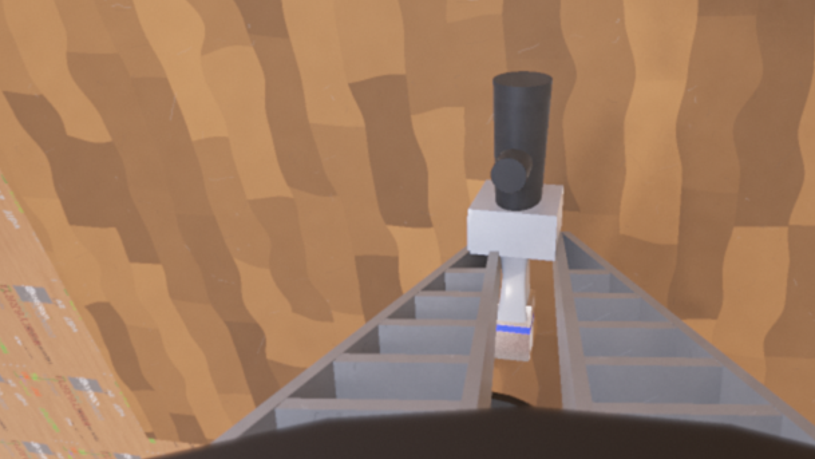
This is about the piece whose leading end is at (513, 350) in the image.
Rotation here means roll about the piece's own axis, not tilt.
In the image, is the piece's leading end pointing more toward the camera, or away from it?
Away
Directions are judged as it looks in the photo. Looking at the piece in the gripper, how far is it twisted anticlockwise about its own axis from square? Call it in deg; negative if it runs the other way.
-7
